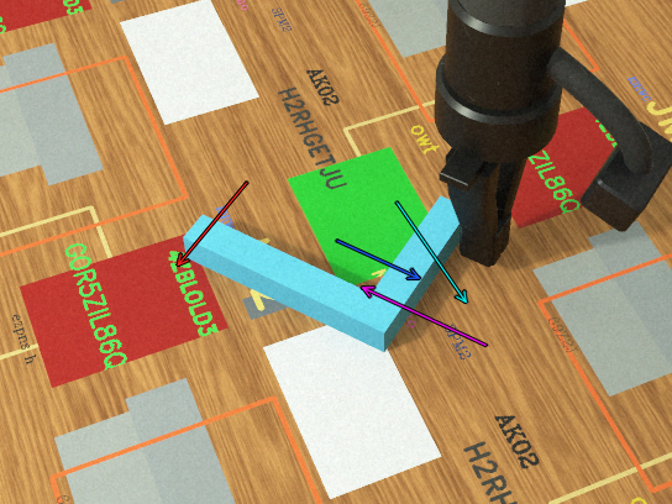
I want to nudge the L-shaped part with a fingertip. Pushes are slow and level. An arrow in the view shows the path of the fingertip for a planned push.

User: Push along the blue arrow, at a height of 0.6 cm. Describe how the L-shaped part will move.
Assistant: It slides, and turns clockwise by about 5° (seen from above).
